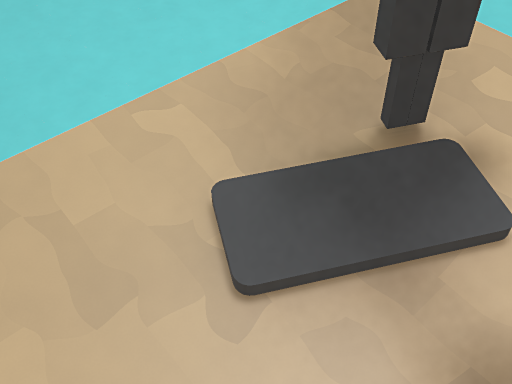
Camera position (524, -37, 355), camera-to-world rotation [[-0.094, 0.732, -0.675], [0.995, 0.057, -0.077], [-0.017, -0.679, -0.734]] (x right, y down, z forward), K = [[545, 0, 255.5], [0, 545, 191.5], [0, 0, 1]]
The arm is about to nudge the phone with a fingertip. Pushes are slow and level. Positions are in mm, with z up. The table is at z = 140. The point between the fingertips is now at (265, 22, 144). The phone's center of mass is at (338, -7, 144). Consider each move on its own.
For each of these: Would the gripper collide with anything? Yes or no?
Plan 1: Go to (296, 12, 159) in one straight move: No
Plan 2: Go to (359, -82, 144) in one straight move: Yes
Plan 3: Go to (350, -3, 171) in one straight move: No
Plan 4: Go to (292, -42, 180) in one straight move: No
